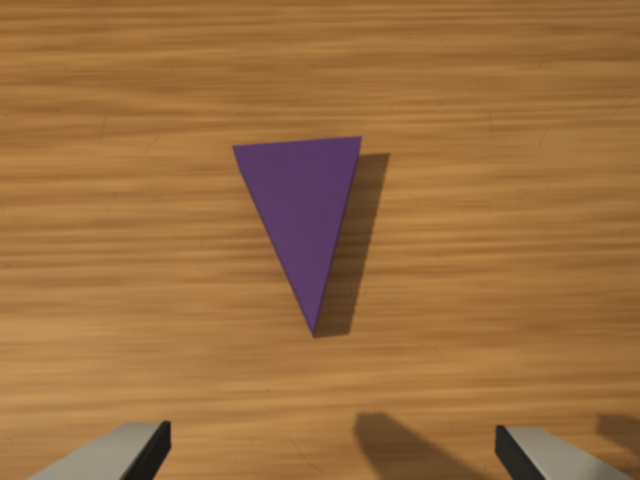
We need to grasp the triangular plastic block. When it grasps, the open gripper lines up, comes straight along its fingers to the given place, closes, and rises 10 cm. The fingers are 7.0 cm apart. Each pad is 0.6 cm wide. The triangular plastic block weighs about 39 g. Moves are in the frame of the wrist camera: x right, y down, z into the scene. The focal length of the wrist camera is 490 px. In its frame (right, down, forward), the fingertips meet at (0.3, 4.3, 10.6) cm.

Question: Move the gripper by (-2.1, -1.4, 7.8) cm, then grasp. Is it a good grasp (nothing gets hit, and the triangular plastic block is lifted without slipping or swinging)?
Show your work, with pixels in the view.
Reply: Open fingertips: (178, 315) and (365, 317)
Their height above the table: 1.2 cm
Way in: clear.
The fingers overlap it by 1.1 cm from their tips.
Width at the pads: 0.4 cm
Once gripped, the pads press on it about 20° from head-on.
Weight: about 39 g
Center of mass: (302, 208)
The pads can hold that.
Answer: Yes

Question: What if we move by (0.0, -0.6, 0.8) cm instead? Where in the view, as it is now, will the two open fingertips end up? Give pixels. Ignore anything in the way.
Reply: (181, 394) and (482, 398)

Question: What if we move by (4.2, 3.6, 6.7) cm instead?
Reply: (347, 460) and (545, 463)
